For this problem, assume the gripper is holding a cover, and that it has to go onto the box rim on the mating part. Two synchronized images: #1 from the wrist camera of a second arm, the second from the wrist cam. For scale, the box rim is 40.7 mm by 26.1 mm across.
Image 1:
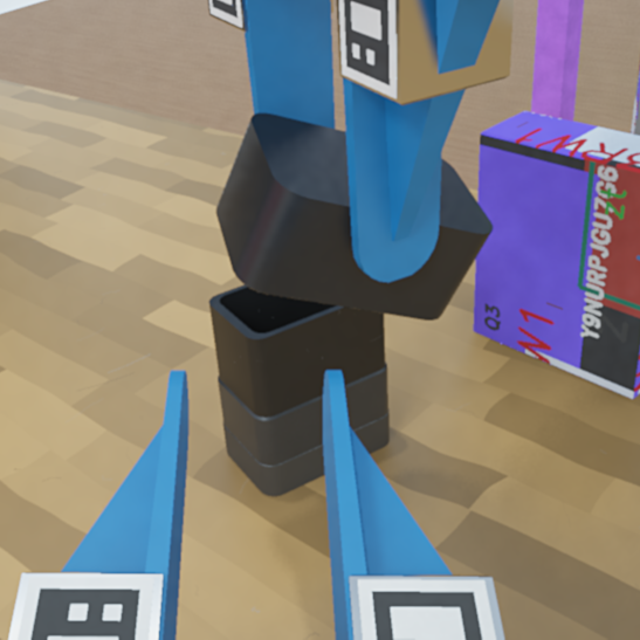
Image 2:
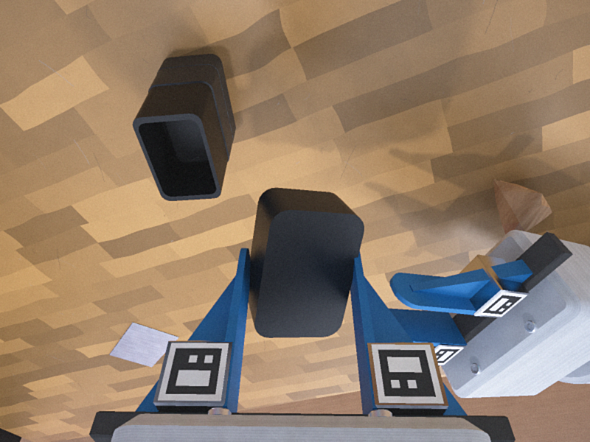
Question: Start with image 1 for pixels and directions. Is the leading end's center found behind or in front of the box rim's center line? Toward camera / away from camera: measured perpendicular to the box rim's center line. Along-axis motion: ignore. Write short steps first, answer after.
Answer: Image 1: leading end at [327, 261], box rim at [295, 294]
Image 2: leading end at [292, 248], box rim at [179, 161]
Let g be the gap along the axis, d the offset away from image 1's camera, and s the offset to the right in image 1
s ≈ 7.7 mm
In image 1 it looks 6.1 mm out along the axis: 0.86 g + 0.51 d - 0.01 s = 6.1
In image 2 it looks 46.1 mm across the axis (right is positive): -1.0 d + 0.01 s = 46.1
Solving: g = 34.5 mm, d = -46.0 mm
=> in front
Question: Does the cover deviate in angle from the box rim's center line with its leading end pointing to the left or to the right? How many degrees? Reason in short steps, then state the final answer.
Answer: Leading end at [327, 261]
10 mm back along its center line: [347, 219]
If it were straight, that would be at [325, 215]
The difference has a component of 22.3 px to the right
At about 5.24 px/mm, that's 22.3 / 5.24 = 4.3 mm
Its rear end leans asin(4.3 / 10) = 25° that way, so its leading end points to the left
=> left, 25 degrees
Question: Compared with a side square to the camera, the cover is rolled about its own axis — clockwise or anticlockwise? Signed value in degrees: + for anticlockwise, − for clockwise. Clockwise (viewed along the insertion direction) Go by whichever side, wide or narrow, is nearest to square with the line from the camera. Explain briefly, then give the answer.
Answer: Across its leading end, its midline runs from [223, 241] to [424, 278]
Square to the camera, that would run from [227, 212] to [430, 310]
So it's rolled about 29° anticlockwise
=> 29
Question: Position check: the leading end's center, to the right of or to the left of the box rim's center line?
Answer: right
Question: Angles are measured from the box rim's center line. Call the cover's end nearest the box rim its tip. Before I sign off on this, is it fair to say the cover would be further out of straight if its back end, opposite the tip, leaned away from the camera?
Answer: No
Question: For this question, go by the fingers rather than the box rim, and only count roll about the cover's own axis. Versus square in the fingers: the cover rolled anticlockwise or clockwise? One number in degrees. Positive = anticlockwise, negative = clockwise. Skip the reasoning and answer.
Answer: -10
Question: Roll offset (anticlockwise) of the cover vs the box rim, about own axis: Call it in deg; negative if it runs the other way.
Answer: -17
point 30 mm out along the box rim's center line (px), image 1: [287, 188]
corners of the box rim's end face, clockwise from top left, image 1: [203, 299], [332, 252], [389, 289], [252, 342]
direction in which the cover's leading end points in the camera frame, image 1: [-0.33, 0.76, 0.56]
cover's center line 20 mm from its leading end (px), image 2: [307, 276]
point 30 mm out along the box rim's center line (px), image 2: [161, 213]
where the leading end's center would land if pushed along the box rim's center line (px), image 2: [293, 187]
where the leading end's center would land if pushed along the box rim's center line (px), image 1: [336, 399]
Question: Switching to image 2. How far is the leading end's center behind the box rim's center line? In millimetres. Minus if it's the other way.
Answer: 2.8
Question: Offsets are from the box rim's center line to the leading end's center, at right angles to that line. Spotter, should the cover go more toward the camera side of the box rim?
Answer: Yes
